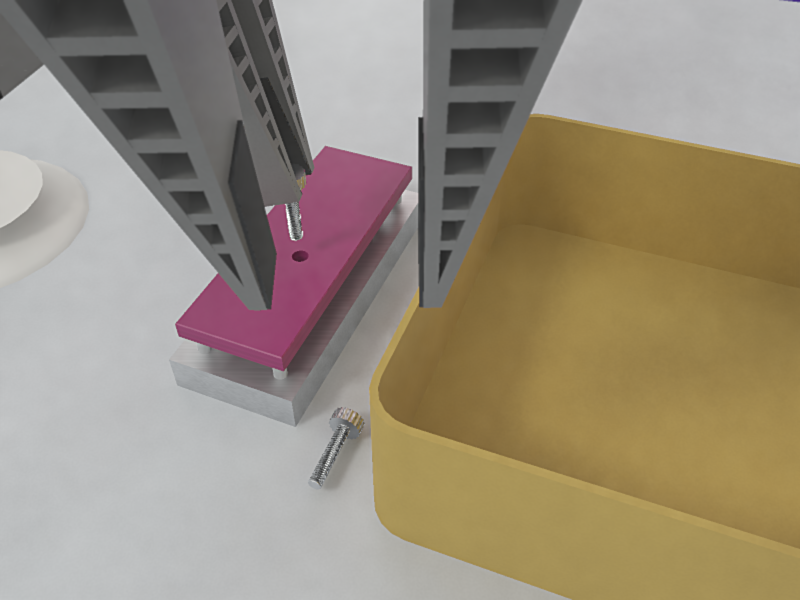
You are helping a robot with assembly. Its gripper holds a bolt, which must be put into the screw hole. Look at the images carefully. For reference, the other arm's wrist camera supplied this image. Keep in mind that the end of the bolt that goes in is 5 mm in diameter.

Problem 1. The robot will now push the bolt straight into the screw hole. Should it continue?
Yes. It's lined up and straight, so guide it straight in.
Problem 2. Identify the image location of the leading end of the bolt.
(296,236)
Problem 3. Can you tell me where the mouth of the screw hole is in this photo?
(300,256)
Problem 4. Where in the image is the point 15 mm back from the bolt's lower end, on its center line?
(292,205)
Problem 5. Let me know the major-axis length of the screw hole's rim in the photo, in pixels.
17 px
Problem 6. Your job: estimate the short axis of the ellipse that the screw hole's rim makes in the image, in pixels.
11 px
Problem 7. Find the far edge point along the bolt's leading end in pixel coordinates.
(295,232)
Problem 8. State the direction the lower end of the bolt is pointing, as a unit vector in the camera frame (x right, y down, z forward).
[0.00, 0.71, 0.71]
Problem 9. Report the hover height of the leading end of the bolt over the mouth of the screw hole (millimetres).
9.8 mm
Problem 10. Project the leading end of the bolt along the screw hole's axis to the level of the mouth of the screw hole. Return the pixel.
(298,255)
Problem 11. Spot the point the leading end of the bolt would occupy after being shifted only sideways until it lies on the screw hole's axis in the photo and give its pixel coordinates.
(297,236)
